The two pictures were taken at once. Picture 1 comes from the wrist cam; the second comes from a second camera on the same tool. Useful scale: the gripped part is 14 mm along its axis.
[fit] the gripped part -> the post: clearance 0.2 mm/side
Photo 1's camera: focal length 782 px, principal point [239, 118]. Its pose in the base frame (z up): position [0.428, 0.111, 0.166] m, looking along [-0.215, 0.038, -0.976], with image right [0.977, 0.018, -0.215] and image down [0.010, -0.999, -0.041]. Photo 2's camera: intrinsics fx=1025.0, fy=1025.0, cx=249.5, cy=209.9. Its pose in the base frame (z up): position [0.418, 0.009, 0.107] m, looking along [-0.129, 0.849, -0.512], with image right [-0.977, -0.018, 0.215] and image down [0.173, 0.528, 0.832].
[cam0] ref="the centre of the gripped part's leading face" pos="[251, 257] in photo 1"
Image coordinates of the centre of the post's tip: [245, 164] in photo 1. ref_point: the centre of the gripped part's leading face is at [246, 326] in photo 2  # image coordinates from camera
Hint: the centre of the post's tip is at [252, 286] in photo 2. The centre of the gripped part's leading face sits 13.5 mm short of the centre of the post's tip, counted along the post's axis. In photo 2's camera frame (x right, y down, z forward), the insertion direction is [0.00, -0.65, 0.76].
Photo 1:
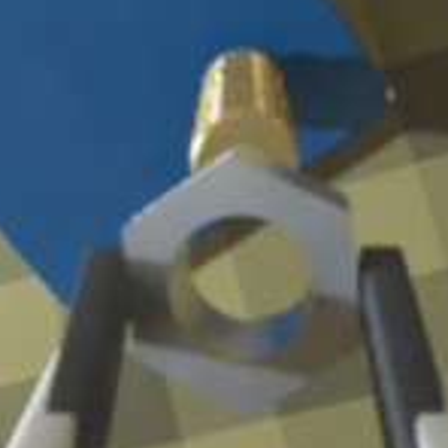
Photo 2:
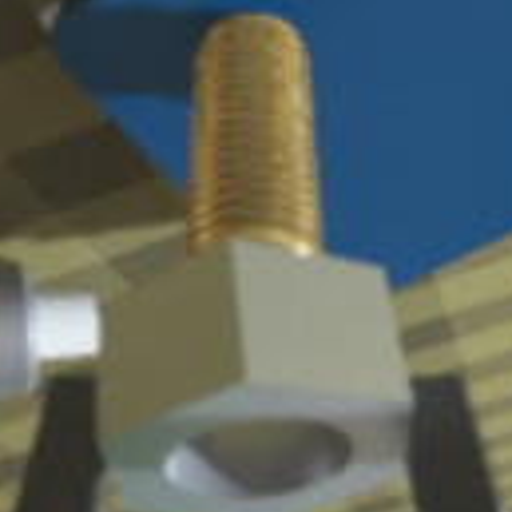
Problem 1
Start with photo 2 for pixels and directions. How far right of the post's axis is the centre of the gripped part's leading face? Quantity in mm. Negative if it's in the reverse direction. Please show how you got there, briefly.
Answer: Leading end at [246, 326], post at [252, 286]
Gap along the axis ≈ 13.5 mm
Pushed straight on, it lands at [246, 231]
Its miss has a component of 6.0 px left
Scale that way ≈ 9.34 px/mm
Offset = 6.0 / 9.34 = 0.6 mm
=> -0.6
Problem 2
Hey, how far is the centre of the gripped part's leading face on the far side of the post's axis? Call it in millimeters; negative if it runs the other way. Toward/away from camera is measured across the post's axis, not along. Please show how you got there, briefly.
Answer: Photo 2: leading end at [246, 326], post at [252, 286]
Photo 1: leading end at [251, 257], post at [245, 164]
Let g be the gap along the axis, d the offset away from photo 2's camera, and s the offset to the right in photo 2
s ≈ -0.6 mm
In photo 2 it looks 3.8 mm out along the axis: 0.7 g + 0.71 d = 3.8
In photo 1 it looks 11.9 mm out along the axis: 0.32 g - 0.95 d - 0.02 s = 11.9
Solving: g = 13.5 mm, d = -8.0 mm
=> -8.0
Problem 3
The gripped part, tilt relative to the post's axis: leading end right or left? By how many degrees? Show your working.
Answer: Leading end at [246, 326]
10 mm back along its center line: [257, 423]
If it were straight, that would be at [246, 411]
The difference has a component of 11.4 px right
At about 11.39 px/mm, that's 11.4 / 11.39 = 1.0 mm
Its tail end leans asin(1.0 / 10) = 6° that way, so its leading end points left
=> Left, 6°
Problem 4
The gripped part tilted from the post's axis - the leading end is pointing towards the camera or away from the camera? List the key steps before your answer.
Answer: Leading end at [246, 326]
10 mm back along its center line: [257, 423]
If it were straight, that would be at [246, 411]
The difference has a component of 14.6 px away from the camera
At about 7.19 px/mm, that's 14.6 / 7.19 = 2.0 mm
Its tail end leans asin(2.0 / 10) = 12° that way, so its leading end points towards the camera
=> Towards
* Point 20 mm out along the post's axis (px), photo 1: [246, 219]
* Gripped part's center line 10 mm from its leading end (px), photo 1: [243, 278]
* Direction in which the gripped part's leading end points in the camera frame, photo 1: [0.10, -0.07, 0.99]
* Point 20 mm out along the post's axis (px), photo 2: [253, 434]
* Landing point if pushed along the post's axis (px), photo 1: [249, 216]
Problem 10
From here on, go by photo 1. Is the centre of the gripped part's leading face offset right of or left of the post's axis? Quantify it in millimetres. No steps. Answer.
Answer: Right, 0.4 mm
